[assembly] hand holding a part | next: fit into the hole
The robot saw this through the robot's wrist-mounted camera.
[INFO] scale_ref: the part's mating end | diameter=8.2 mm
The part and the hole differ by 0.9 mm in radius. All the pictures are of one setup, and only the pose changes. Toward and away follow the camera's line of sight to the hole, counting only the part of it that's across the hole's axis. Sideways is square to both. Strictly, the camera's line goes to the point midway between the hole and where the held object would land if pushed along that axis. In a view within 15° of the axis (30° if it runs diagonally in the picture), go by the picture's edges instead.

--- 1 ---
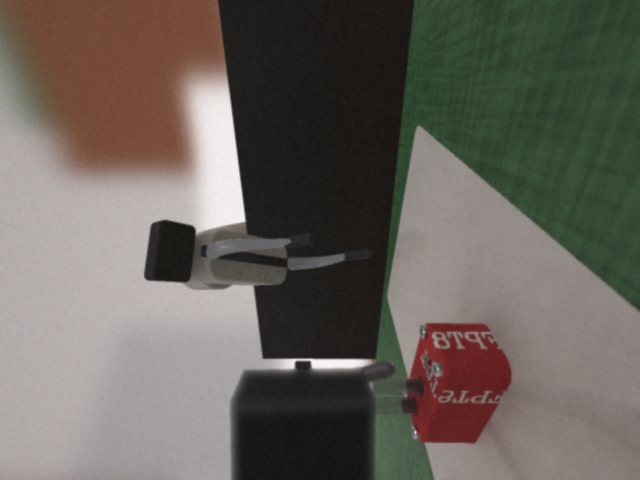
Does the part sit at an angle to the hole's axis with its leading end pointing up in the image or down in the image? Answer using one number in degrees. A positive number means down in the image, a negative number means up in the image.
-13.1

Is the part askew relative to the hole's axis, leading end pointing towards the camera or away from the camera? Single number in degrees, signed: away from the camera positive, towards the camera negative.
-9.9

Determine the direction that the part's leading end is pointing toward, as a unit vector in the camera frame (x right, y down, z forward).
[0.96, -0.28, -0.09]

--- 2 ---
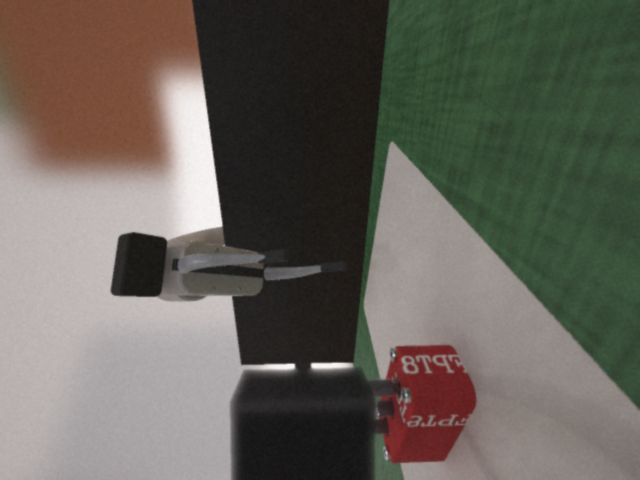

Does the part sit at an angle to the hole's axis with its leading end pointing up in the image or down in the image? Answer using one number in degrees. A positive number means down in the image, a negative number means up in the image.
0.0

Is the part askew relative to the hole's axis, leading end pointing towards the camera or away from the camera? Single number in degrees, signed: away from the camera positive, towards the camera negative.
0.0

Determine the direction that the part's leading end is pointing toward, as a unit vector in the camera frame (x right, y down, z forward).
[1.00, -0.01, 0.04]

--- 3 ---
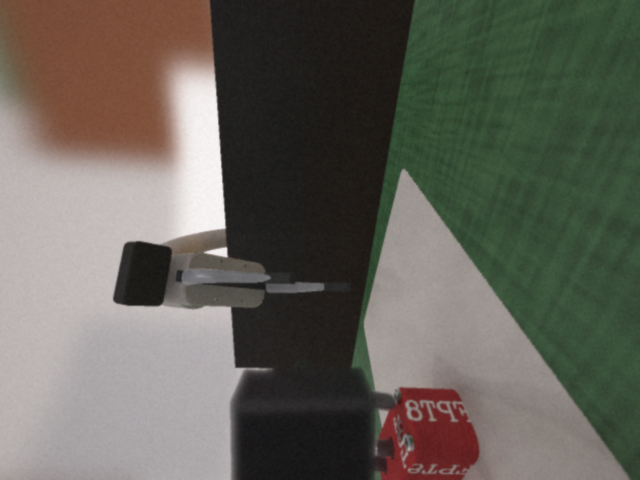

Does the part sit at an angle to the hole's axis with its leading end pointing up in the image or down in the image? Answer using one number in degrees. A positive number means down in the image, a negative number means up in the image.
5.2

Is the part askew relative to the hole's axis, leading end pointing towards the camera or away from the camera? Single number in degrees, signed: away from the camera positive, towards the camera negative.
3.2

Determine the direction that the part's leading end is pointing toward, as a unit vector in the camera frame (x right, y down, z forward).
[0.99, 0.16, 0.04]

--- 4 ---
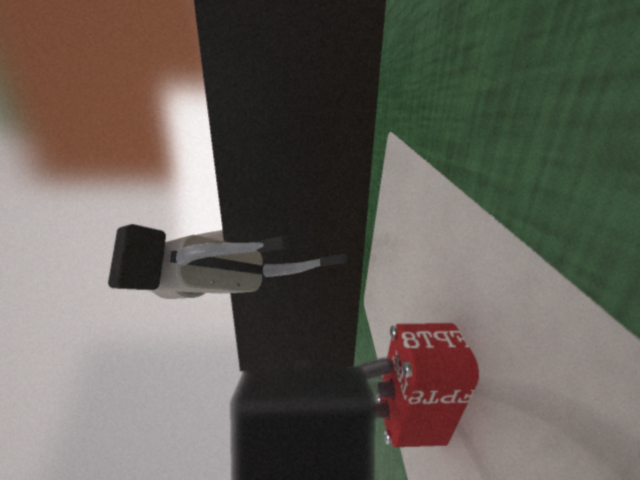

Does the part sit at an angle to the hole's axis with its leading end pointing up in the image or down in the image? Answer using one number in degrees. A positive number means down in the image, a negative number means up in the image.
-13.7

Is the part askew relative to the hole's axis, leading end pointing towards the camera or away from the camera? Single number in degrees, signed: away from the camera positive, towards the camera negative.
-7.2

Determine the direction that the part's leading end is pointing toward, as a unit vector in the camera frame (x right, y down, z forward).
[0.96, -0.27, 0.02]

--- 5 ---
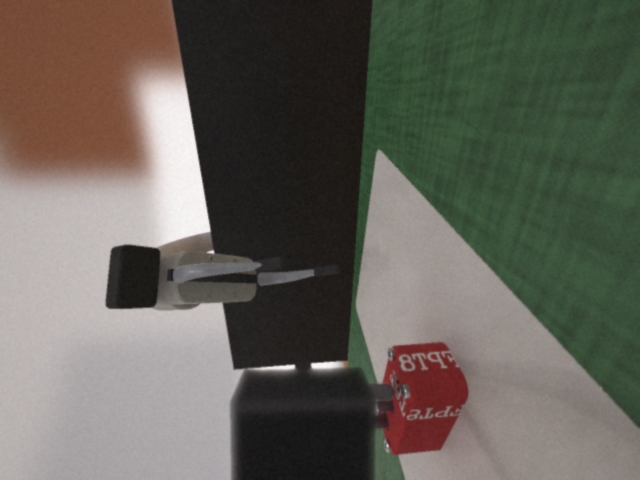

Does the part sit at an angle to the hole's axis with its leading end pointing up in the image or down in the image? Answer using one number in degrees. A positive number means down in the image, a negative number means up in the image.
5.3

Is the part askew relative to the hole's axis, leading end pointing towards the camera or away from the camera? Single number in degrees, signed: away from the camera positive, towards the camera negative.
5.7

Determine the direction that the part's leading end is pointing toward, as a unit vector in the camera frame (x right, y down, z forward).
[0.99, 0.09, 0.13]

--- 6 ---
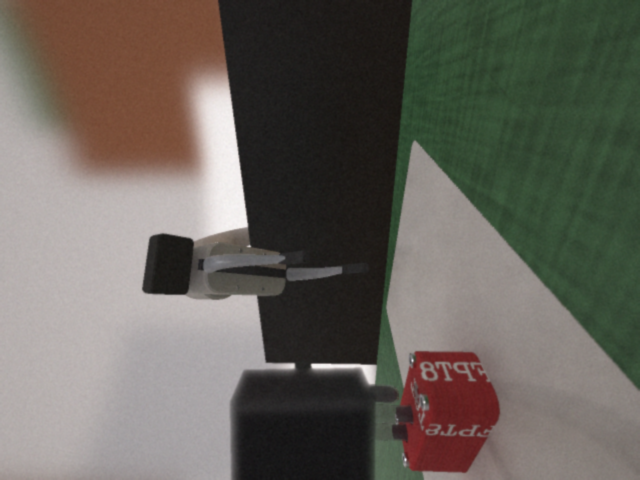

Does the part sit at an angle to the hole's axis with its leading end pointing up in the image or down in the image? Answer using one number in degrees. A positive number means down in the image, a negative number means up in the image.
1.6

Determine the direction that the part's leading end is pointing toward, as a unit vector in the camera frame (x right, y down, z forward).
[1.00, 0.02, -0.06]

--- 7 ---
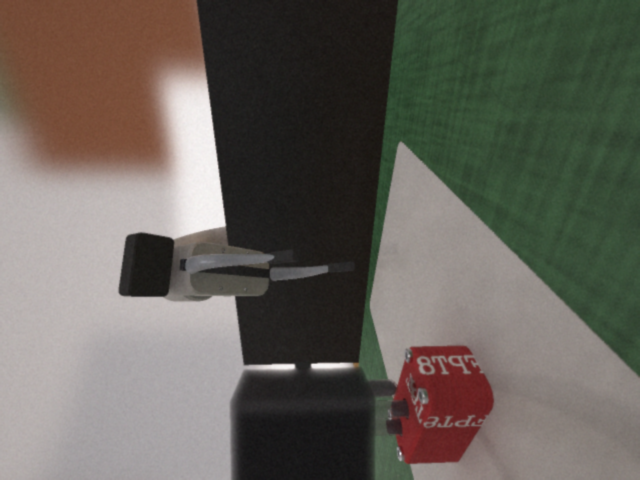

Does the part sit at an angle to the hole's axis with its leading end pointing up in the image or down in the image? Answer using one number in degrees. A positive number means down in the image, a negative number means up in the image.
0.3

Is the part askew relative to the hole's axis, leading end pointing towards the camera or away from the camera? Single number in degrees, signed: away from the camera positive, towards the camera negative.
-0.4

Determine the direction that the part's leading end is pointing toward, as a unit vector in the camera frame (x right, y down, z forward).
[1.00, 0.00, 0.03]

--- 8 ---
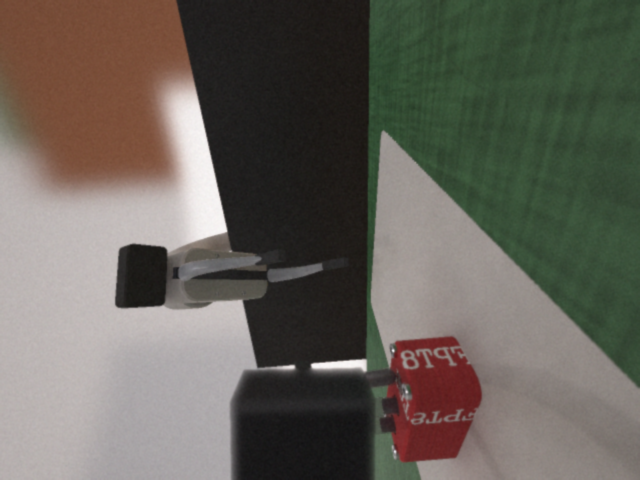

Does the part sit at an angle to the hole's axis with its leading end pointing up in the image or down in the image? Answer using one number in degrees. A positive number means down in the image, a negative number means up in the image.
-3.5

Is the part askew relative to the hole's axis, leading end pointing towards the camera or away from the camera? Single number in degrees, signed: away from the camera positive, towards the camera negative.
-4.5

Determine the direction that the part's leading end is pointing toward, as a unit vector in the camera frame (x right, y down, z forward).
[0.98, -0.17, -0.04]
